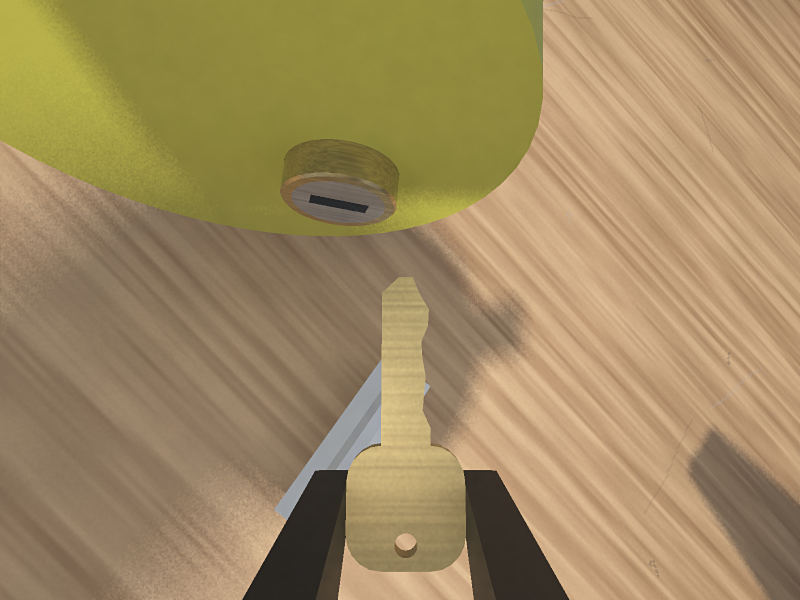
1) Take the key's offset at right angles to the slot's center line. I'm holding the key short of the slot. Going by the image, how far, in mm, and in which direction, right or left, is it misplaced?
12.8 mm, right
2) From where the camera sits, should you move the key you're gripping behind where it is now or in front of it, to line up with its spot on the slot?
In front
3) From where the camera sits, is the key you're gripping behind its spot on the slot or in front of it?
Behind
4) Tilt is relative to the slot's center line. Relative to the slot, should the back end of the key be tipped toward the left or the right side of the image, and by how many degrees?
Toward the left side, 4 degrees
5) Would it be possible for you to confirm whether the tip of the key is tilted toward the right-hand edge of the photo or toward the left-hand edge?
It is tilted toward the left-hand edge.
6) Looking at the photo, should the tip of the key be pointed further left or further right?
It should be pointed further right.
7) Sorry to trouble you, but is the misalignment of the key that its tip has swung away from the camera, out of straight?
No
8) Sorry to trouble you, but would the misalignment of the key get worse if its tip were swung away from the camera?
No
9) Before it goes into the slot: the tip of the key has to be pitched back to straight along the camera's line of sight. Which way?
Away from the lens
